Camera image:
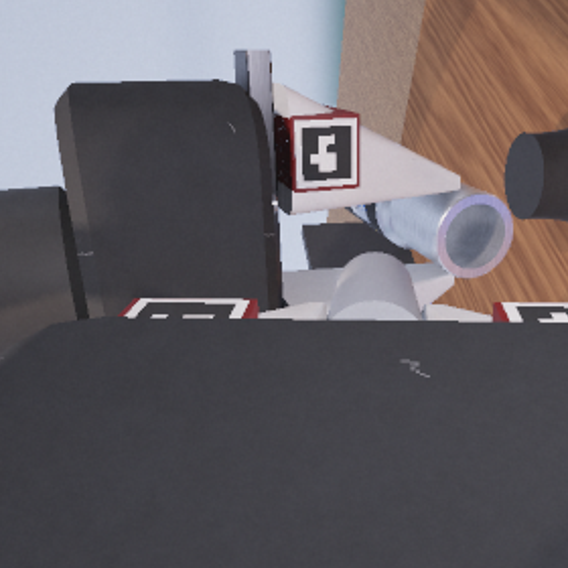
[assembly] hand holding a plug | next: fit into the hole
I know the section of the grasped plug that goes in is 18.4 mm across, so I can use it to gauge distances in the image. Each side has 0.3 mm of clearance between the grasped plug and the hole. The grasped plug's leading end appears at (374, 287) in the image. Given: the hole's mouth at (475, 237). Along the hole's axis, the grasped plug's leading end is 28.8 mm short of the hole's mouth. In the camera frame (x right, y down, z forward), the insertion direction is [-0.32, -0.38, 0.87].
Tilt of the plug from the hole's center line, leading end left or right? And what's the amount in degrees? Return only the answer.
right, 21°
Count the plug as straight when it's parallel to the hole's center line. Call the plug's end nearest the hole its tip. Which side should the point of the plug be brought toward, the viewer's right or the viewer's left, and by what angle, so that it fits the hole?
The viewer's left, 21°
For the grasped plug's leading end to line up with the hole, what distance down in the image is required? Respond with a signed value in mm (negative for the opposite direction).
-0.5
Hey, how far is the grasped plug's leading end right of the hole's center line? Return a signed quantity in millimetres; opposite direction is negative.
-41.4
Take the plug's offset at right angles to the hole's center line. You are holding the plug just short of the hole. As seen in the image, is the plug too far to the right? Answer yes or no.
No
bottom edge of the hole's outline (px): (472, 269)
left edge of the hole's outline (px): (445, 240)
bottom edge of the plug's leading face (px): (374, 322)
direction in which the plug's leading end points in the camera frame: [0.04, -0.41, 0.91]
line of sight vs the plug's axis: 21°
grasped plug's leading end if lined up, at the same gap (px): (533, 267)
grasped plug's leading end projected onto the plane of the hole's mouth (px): (336, 252)
